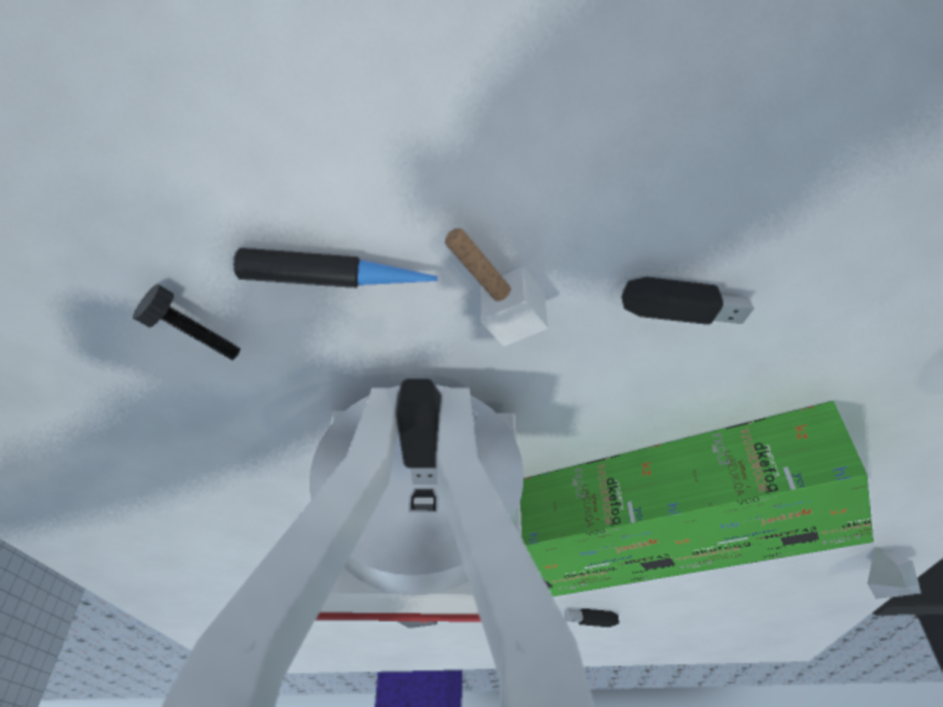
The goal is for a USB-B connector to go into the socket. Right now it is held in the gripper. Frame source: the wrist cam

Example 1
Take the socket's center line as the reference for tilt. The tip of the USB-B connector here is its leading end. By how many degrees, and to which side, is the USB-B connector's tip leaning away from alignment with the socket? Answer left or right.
2 degrees, right

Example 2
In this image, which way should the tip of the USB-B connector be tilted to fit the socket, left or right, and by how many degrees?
Left, 2 degrees

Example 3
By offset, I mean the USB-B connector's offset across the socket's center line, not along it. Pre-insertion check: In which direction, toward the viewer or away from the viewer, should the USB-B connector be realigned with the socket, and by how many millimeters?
Away from the viewer, 1.6 mm

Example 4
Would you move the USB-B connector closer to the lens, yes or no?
No

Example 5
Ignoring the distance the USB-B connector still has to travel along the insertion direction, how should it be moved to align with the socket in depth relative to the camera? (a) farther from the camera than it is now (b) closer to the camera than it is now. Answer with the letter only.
a

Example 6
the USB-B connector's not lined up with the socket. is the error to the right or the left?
to the right
